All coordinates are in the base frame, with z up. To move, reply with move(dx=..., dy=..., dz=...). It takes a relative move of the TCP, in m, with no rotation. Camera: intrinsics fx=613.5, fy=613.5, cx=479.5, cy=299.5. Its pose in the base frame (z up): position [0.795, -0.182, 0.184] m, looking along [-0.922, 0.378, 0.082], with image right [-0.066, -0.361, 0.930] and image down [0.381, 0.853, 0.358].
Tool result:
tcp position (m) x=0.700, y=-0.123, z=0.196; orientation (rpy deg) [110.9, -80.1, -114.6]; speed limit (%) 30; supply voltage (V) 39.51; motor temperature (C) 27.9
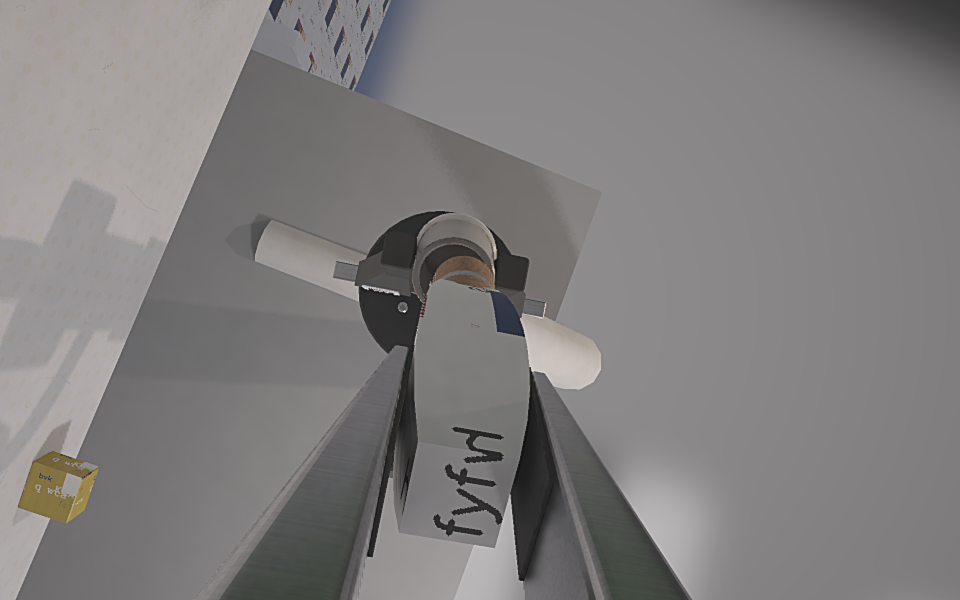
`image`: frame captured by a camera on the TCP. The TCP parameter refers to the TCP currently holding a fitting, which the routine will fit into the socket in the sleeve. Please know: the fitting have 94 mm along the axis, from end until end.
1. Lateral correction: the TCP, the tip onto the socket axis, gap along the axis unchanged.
move(dx=0.000, dy=0.001, dz=-0.003)
